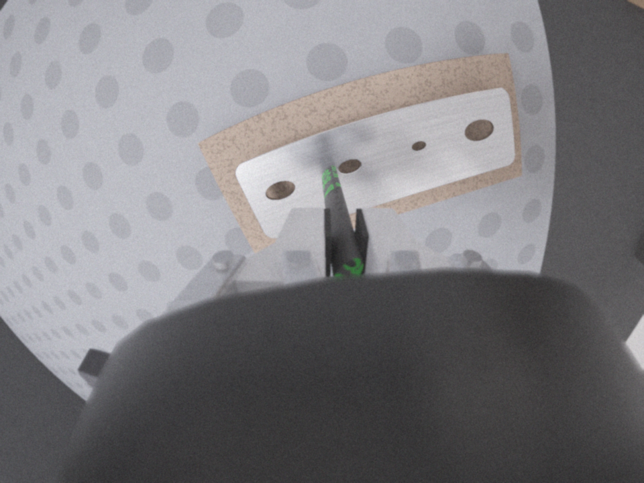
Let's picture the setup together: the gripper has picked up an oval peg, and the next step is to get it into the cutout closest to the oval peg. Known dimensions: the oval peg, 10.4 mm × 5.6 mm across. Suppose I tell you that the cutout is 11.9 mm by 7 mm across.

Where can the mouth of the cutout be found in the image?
(349, 166)

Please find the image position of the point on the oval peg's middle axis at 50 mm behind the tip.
(337, 218)

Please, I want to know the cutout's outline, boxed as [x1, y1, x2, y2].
[338, 159, 361, 173]

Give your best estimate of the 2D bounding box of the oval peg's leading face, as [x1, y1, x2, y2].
[321, 165, 335, 182]

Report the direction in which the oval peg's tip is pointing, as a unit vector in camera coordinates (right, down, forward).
[-0.04, -0.52, 0.85]

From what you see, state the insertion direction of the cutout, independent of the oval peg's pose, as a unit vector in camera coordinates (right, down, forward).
[-0.04, -0.52, 0.85]

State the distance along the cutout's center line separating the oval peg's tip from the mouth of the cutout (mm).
1 mm

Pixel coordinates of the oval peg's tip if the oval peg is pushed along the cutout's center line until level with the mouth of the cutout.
(328, 173)

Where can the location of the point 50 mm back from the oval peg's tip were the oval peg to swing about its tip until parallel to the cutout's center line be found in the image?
(337, 218)

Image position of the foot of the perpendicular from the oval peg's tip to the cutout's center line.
(349, 167)

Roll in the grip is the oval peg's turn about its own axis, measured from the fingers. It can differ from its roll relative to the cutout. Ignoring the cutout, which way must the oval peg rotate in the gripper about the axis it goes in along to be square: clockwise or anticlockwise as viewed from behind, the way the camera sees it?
anticlockwise

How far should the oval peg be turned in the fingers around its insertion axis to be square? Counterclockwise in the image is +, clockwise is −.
31°

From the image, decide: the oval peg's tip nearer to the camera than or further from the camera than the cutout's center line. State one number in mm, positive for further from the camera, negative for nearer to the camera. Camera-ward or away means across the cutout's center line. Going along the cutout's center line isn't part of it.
0

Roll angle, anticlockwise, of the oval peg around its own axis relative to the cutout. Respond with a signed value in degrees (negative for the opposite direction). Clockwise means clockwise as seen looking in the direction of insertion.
40

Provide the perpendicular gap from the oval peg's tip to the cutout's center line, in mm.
11 mm
